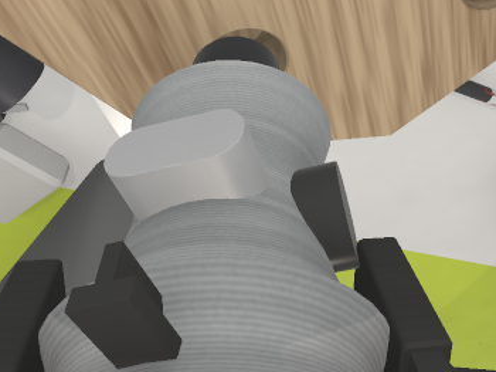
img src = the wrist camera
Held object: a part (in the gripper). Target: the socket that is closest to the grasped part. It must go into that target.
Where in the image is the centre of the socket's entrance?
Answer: (245,67)

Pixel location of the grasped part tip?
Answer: (235,70)

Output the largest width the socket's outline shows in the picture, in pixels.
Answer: 88

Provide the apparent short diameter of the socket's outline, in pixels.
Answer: 69

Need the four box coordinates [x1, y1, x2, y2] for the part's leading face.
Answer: [194, 36, 276, 102]

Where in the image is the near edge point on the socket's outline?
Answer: (234,32)

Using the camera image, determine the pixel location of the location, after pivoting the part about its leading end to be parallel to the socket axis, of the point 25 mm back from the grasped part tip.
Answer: (253,134)

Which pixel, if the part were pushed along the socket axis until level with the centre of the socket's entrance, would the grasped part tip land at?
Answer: (234,65)

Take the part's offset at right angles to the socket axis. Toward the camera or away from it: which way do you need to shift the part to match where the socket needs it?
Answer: Away

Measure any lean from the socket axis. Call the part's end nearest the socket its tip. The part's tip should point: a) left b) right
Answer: a

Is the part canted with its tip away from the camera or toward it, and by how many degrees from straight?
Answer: Tip away from the camera, 3°

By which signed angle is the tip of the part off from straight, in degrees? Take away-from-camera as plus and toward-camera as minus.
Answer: +3°
